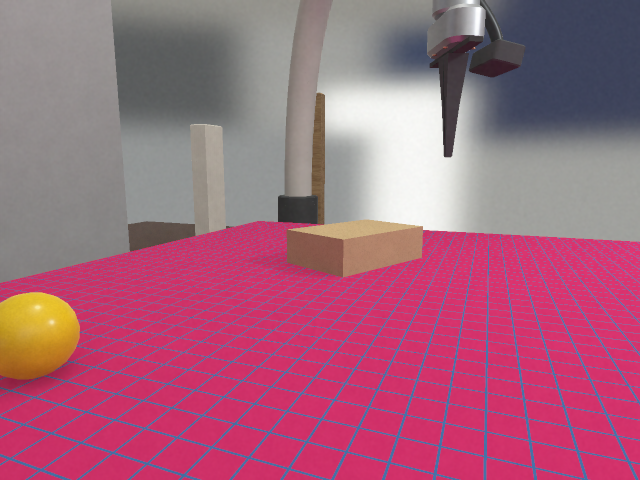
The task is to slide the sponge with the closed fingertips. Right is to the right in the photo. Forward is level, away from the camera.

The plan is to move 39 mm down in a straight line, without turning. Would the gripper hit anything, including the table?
No.
